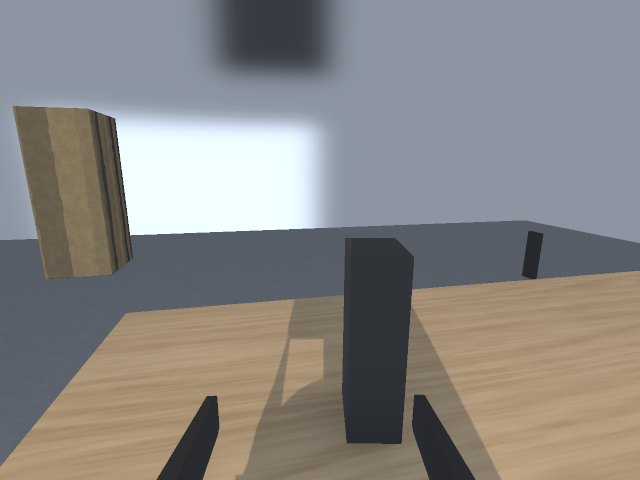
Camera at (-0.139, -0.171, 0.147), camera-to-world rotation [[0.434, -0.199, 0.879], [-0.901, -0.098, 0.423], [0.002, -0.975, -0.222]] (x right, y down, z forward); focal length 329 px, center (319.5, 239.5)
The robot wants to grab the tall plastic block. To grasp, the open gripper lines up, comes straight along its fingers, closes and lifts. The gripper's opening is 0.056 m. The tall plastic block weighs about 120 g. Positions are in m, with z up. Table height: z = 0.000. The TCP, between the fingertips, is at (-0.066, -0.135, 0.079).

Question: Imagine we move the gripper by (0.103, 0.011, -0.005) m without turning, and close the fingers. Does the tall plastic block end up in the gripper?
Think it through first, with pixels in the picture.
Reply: Open fingertips: (330, 296) and (426, 295)
Their height above the table: 0.073 m
Way in: clear.
The fingers overlap it by 0.030 m from their tips.
Width at the pads: 0.030 m
Once gripped, the pads press on it head-on.
Weight: about 120 g
Center of mass: (372, 336)
The pads can hold that.
Answer: Yes.
